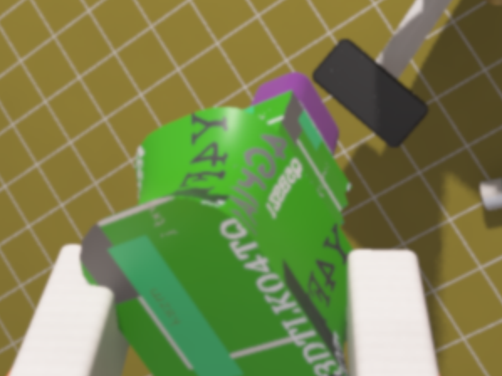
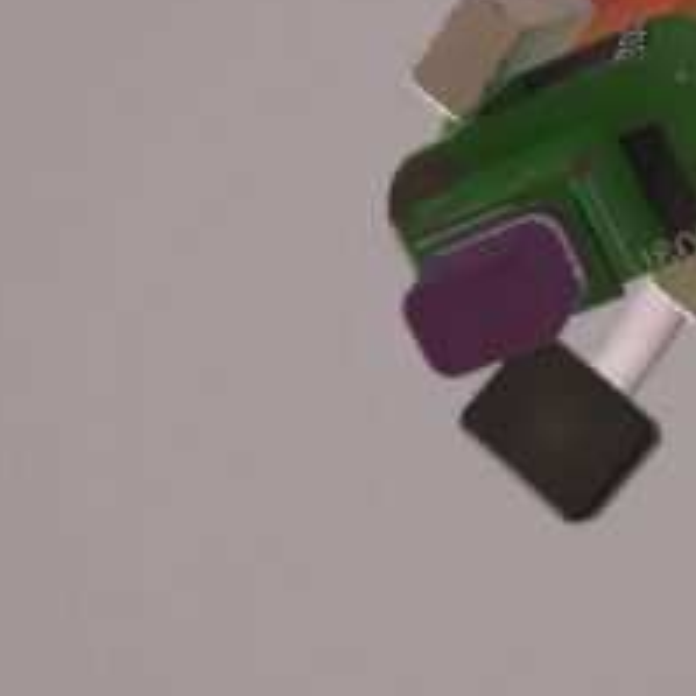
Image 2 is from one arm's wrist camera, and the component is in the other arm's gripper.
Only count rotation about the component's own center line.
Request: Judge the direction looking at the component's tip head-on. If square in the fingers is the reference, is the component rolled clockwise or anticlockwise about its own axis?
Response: Clockwise
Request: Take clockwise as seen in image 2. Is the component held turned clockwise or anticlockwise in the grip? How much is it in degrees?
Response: Clockwise, 30°
